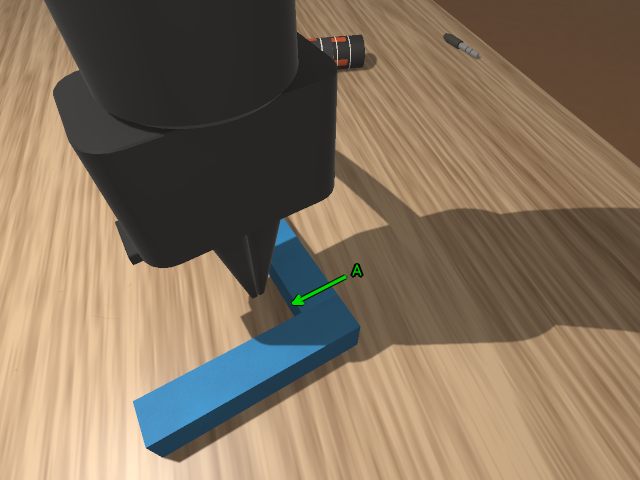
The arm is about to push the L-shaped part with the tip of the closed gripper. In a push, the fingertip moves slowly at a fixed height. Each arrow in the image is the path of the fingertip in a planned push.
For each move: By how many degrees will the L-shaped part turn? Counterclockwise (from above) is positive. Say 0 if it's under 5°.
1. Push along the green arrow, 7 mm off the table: 0
